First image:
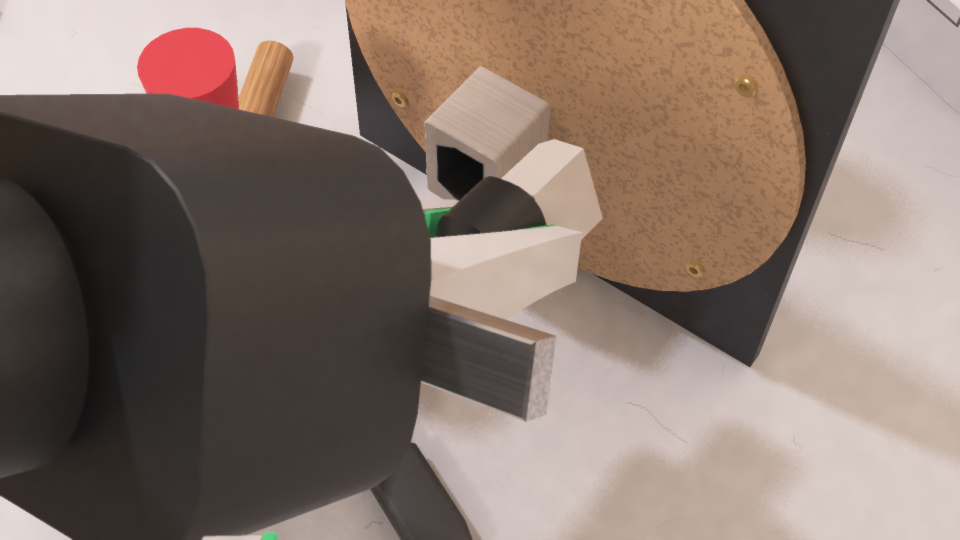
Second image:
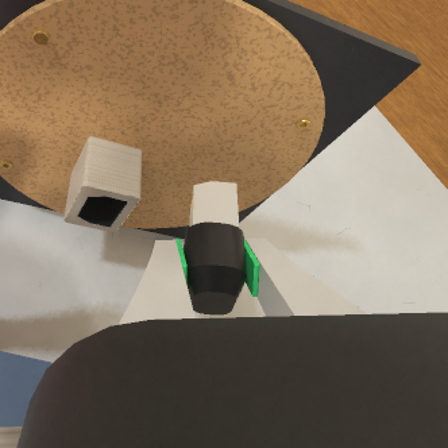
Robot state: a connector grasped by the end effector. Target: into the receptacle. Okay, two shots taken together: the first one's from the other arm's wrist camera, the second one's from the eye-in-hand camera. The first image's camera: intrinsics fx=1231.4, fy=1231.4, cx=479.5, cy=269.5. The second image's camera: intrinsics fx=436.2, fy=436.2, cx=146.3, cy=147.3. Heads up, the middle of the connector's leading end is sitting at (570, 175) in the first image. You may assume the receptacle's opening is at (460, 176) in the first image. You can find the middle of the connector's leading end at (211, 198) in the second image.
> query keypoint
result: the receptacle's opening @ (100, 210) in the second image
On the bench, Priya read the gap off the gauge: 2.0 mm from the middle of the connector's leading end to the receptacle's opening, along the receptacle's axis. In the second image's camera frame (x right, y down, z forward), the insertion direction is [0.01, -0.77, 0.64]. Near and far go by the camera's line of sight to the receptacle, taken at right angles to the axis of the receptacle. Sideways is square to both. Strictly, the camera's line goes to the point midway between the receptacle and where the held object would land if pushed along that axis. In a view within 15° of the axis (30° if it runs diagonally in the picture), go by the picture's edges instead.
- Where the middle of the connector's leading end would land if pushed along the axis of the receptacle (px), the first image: (575, 169)

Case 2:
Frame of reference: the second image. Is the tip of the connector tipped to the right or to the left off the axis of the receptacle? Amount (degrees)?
Right, 4°

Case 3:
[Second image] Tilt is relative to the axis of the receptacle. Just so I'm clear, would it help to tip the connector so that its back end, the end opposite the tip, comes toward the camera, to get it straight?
No

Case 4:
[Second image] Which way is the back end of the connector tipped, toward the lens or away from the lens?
Toward the lens

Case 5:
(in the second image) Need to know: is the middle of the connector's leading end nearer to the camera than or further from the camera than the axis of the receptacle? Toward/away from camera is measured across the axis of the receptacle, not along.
Nearer

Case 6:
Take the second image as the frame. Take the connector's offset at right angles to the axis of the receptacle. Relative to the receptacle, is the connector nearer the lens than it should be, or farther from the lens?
Nearer
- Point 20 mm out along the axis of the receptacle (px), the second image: (96, 260)

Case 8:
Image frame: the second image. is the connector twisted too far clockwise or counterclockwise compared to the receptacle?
counterclockwise

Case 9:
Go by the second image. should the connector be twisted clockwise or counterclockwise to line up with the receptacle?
clockwise
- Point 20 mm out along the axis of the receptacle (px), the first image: (410, 228)
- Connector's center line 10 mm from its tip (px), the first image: (541, 202)
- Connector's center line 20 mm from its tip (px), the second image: (212, 249)
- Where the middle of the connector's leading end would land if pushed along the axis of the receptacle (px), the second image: (211, 193)

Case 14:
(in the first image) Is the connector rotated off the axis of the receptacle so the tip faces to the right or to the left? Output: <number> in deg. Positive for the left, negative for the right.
-4
